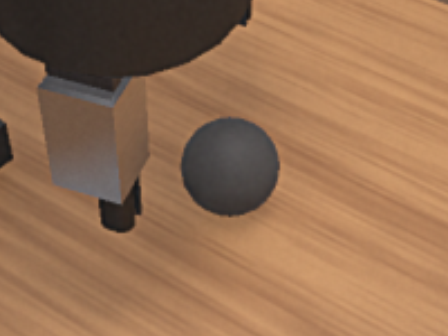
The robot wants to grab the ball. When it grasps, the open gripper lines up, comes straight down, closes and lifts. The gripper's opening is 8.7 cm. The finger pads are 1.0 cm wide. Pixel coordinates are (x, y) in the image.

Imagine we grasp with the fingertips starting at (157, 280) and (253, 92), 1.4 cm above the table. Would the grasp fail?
No.
